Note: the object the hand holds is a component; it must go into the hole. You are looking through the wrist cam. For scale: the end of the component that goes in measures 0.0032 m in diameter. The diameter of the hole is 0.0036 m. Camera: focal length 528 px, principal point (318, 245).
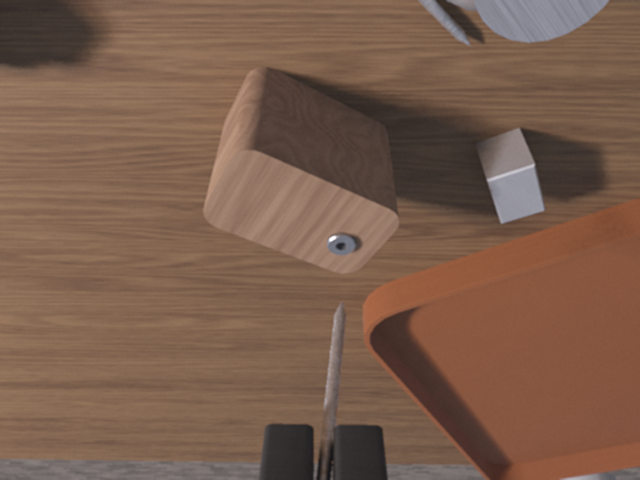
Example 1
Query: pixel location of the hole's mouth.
(341, 246)
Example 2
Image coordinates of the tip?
(341, 302)
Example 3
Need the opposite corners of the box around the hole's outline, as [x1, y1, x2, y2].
[335, 242, 347, 250]
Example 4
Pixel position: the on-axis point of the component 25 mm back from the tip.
(334, 374)
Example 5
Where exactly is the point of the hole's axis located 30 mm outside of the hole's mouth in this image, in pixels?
(343, 325)
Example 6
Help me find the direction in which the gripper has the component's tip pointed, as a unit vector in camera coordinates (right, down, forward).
[0.11, -0.64, 0.76]
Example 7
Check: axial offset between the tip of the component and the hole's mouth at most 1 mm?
no
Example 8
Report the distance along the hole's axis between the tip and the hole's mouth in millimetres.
21.1 mm
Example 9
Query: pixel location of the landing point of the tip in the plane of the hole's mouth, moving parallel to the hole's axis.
(340, 249)
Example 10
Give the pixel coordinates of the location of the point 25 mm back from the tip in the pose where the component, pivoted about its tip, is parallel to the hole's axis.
(343, 380)
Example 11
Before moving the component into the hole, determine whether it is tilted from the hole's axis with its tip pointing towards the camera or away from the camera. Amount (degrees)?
6 degrees away
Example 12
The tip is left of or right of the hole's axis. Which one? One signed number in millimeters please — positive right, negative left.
-0.2
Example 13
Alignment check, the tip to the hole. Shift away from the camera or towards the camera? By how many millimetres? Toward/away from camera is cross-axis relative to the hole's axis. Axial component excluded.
1.4 mm towards
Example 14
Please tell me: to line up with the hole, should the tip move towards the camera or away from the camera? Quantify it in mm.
1.4 mm towards
